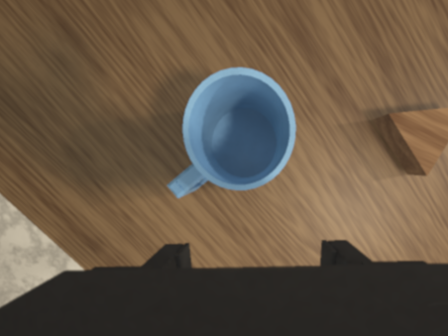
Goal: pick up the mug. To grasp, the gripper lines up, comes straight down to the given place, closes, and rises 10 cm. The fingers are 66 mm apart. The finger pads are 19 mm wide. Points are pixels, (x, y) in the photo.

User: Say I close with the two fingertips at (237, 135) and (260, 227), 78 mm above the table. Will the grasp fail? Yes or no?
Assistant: No
